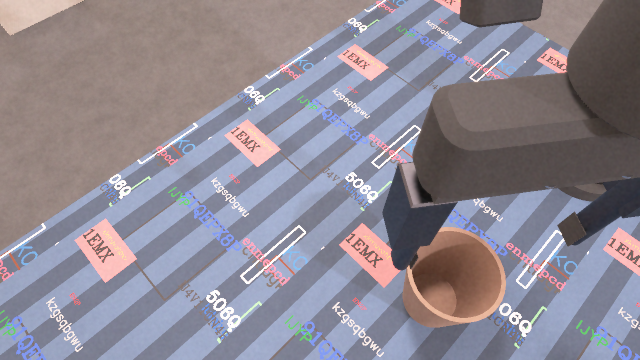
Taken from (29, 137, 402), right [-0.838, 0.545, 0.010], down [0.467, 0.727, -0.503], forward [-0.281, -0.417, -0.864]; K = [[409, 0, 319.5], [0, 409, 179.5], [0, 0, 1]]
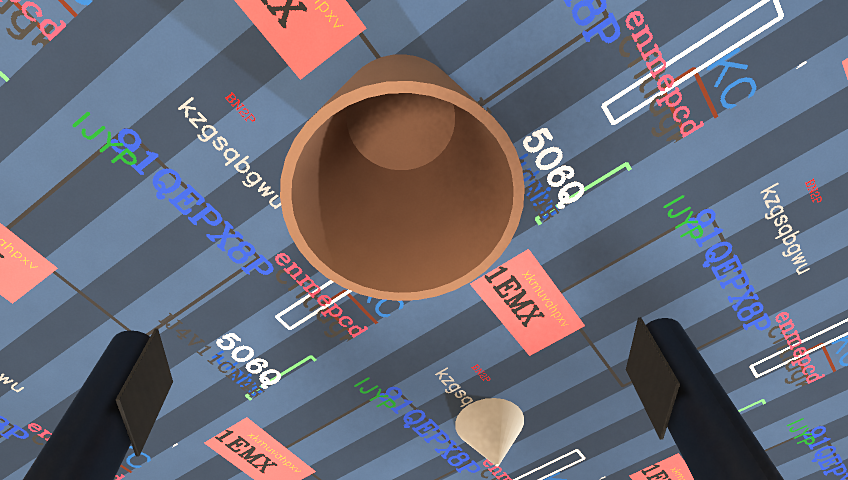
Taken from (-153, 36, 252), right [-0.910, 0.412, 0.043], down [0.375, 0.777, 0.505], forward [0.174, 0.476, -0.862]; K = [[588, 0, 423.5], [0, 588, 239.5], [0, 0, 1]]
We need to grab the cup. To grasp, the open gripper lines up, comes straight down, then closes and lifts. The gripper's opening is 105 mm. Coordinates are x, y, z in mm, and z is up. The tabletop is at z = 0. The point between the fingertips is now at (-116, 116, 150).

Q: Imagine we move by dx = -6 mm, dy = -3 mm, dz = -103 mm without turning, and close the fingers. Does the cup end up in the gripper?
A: Yes

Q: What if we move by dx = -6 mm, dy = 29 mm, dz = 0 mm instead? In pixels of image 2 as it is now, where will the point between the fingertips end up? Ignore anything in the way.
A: (472, 421)

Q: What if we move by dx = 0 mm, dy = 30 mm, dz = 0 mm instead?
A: (454, 433)

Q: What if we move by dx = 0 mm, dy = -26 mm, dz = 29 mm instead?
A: (335, 356)

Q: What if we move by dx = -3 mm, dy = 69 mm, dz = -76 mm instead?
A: (481, 338)

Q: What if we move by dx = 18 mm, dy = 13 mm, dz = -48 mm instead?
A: (366, 295)

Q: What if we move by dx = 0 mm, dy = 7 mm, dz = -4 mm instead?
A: (415, 359)

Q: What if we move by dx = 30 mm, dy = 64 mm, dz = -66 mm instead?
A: (401, 375)
